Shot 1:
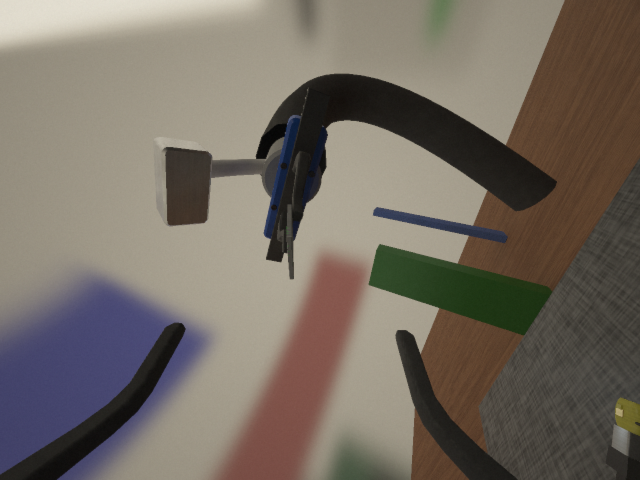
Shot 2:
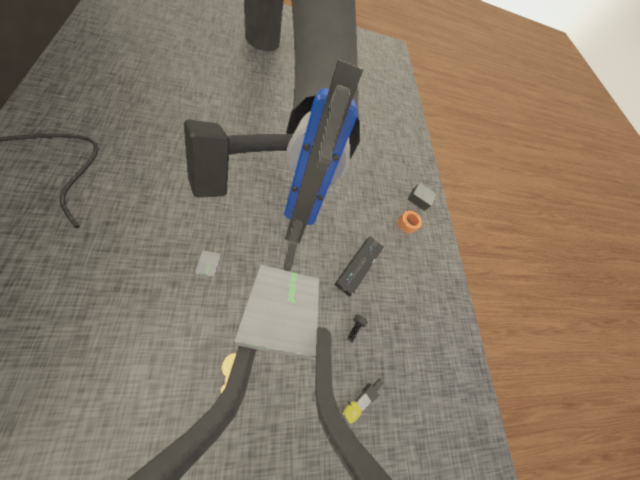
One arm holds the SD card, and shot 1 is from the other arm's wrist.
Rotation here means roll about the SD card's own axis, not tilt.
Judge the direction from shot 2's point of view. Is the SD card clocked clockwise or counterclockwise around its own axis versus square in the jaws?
clockwise
